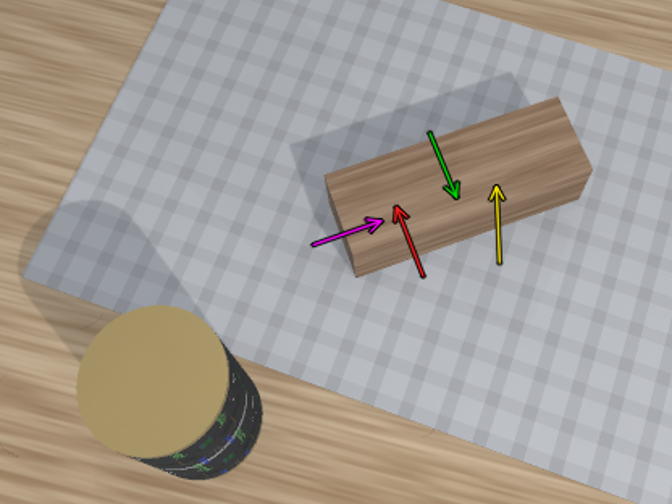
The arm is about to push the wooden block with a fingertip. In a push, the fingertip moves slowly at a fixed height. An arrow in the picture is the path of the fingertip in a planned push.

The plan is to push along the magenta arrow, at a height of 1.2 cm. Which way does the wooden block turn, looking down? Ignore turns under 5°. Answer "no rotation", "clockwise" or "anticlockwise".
no rotation
